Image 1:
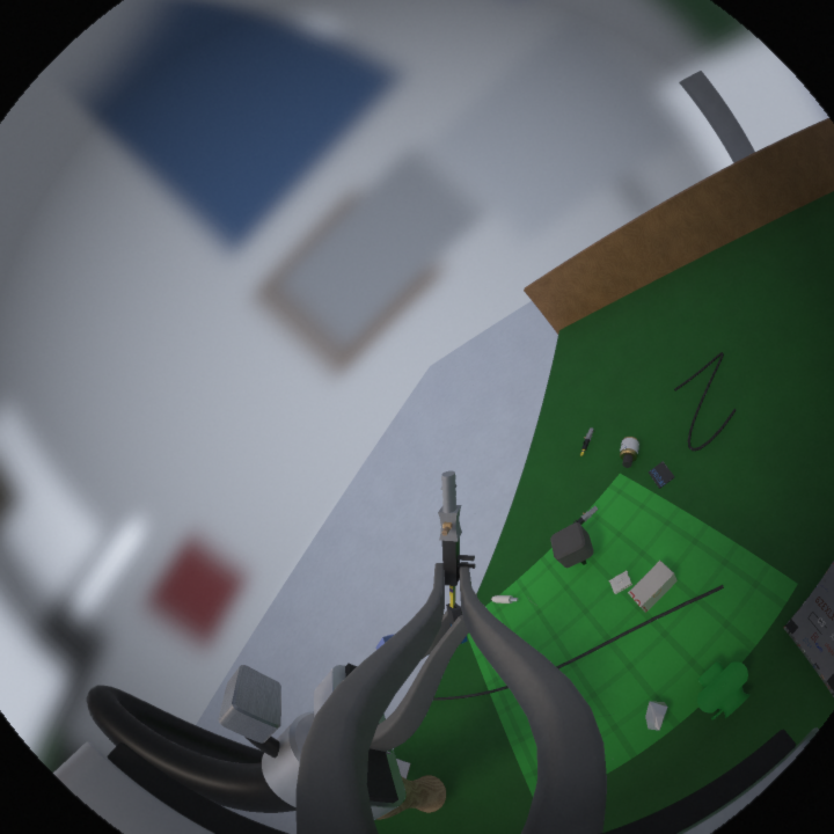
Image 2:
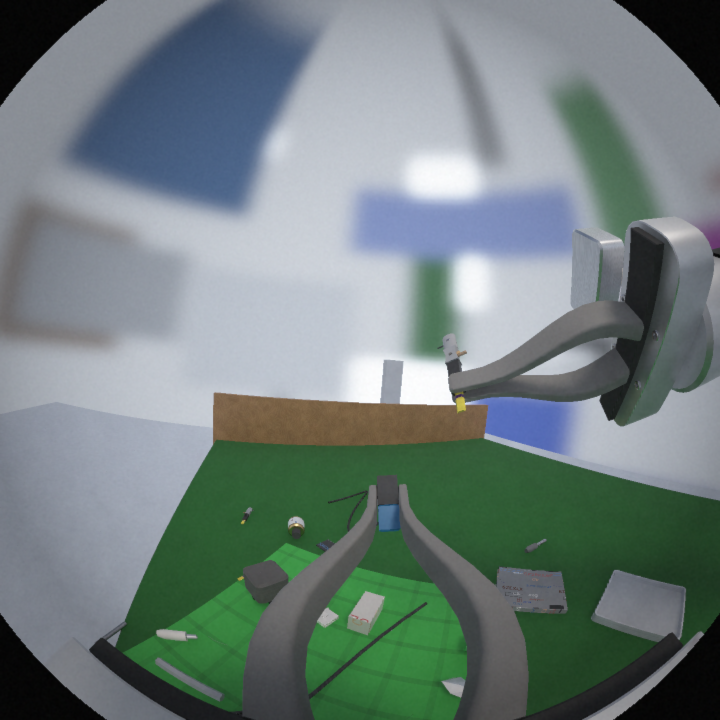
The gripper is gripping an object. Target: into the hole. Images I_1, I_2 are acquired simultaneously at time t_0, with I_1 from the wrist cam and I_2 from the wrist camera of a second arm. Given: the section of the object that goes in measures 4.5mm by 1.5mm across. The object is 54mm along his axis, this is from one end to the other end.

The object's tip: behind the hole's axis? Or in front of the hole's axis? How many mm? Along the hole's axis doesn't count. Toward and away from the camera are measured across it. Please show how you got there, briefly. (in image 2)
Image 2: tip at (461, 411), hole at (386, 476)
Image 1: tip at (452, 605), hole at (453, 606)
Let g be the gap along the axis, d the offset away from image 2's camera, and s the offset to the right in image 2
s ≈ 36.5 mm
In image 2 it looks 25.8 mm out along the axis: 0.96 g - 0.27 d + 0.04 s = 25.8
In image 1 it looks -0.2 mm across the axis (right is positive): 1.0 d + 0.07 s = -0.2
Solving: g = 24.6 mm, d = -2.8 mm
Final answer: 2.8 mm in front
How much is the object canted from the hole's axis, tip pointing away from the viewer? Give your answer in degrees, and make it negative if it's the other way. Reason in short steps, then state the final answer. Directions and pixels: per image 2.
Tip at (461, 411)
50 mm back along its center line: (449, 341)
If it were straight, that would be at (440, 333)
The difference has a component of 8.0 px away from the viewer
At about 1.2 px/mm, that's 8.0 / 1.2 = 6.7 mm
Its tail end leans asin(6.7 / 50) = 8° that way, so its tip points toward the viewer
Final answer: -8
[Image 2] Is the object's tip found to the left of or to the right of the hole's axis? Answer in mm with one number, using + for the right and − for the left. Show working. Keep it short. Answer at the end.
Tip at (461, 411), hole at (386, 476)
Gap along the axis ≈ 24.4 mm
Pushed straight in, it lands at (472, 461)
Its miss has a component of 87.3 px to the right
Scale that way ≈ 2.39 px/mm
Offset = 87.3 / 2.39 = 36.5 mm
Final answer: 36.5
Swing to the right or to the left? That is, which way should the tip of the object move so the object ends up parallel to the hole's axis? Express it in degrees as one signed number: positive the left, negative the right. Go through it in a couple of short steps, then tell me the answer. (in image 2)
Tip at (461, 411)
50 mm back along its center line: (449, 341)
If it were straight, that would be at (440, 333)
The difference has a component of 9.0 px to the right
At about 1.71 px/mm, that's 9.0 / 1.71 = 5.3 mm
Its tail end leans asin(5.3 / 50) = 6° that way, so its tip points to the left
Final answer: -6
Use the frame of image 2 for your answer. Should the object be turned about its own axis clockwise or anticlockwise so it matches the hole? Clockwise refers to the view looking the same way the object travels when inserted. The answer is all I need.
anticlockwise
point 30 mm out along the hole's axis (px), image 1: (443, 557)
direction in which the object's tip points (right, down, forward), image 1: [0.06, 1.00, 0.06]
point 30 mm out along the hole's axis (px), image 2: (383, 416)
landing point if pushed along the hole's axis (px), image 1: (462, 649)
